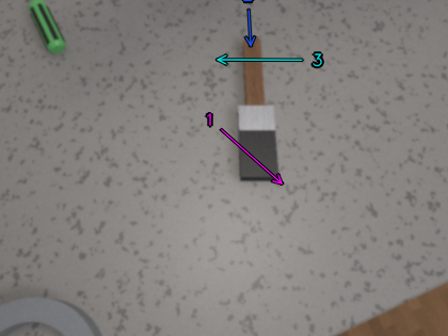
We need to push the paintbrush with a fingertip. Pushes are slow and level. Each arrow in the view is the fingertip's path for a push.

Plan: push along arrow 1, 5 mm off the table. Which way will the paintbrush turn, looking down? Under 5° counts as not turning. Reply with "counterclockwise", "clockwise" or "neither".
counterclockwise
